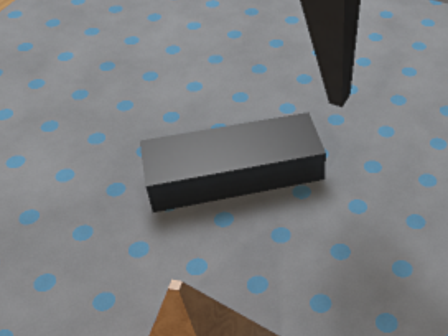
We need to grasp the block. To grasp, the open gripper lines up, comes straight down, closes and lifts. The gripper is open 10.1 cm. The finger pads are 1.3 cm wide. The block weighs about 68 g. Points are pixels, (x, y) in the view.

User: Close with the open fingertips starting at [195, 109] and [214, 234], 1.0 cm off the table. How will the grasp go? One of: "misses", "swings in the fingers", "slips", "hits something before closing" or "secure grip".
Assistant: secure grip
